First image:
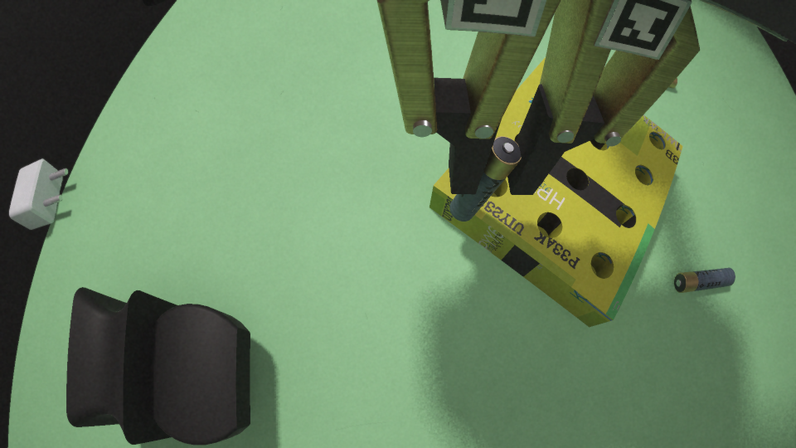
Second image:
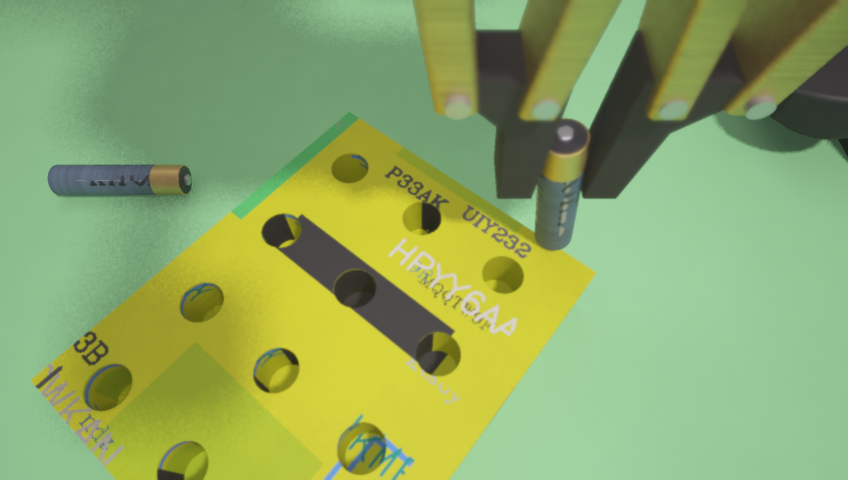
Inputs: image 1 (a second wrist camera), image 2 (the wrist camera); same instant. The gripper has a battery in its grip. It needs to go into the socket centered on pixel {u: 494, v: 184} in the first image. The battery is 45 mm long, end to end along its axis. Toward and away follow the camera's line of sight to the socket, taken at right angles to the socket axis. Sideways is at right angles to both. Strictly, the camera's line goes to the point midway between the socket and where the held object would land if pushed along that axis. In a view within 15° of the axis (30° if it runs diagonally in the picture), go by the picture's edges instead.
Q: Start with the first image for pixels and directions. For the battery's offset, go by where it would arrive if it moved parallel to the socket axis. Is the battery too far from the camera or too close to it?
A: Too close to the camera, by 17.6 mm.

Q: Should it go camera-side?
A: No.

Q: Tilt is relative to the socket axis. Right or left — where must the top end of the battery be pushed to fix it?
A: It must be pushed to the left.

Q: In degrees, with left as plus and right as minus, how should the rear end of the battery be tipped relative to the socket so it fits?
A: +8°

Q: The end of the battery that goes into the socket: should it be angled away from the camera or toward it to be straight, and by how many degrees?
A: Away from the camera, 5°

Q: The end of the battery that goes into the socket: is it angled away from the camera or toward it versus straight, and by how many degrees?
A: Toward the camera, 5°

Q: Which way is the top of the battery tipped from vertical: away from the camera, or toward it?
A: away

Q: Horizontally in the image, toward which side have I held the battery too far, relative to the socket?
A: The left.

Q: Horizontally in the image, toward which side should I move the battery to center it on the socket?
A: The right.
